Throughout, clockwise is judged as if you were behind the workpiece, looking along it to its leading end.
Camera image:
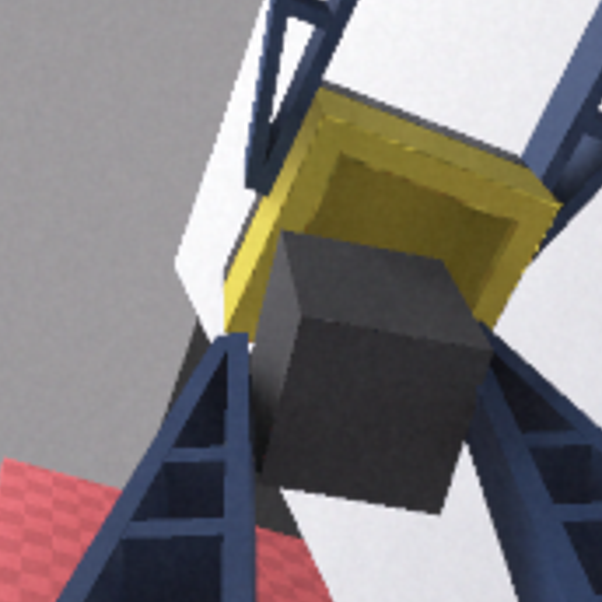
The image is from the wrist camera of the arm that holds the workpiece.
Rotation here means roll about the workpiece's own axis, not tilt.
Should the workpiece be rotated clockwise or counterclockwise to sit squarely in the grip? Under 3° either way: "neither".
Counterclockwise
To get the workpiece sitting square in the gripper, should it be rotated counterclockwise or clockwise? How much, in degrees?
16° counterclockwise
